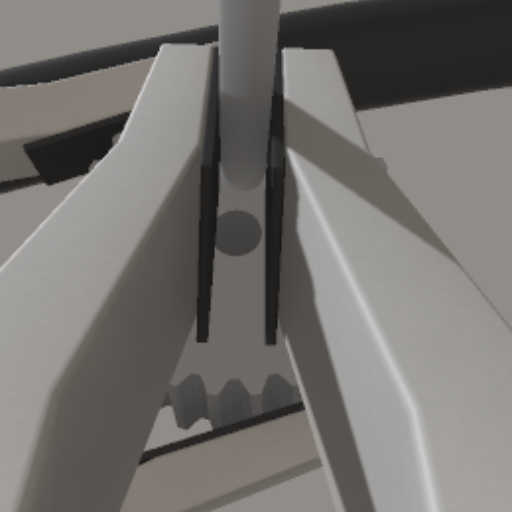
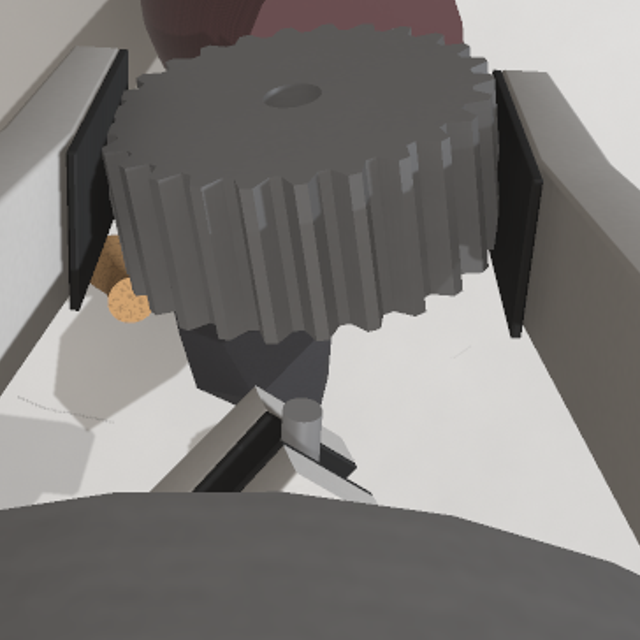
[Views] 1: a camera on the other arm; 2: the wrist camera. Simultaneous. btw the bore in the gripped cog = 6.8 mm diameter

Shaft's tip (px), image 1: (243,169)
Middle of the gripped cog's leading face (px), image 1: (236,233)
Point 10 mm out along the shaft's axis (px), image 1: (242,194)
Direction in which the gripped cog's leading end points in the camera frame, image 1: [-0.05, -0.45, -0.89]
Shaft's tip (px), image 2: (302,410)
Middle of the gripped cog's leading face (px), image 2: (312,235)
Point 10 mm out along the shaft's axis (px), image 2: (306,345)
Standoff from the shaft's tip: 26.2 mm
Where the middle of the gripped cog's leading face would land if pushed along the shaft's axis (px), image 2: (300,413)
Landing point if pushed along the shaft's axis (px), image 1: (237,173)

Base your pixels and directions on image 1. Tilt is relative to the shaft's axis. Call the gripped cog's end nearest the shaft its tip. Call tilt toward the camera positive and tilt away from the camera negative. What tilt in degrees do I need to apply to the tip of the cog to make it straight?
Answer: +10°

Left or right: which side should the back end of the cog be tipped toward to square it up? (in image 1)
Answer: Left

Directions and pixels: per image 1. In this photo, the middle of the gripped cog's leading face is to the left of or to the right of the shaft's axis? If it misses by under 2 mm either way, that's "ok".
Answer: ok

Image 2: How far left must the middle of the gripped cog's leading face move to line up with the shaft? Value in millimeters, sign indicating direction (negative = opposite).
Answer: -0.2
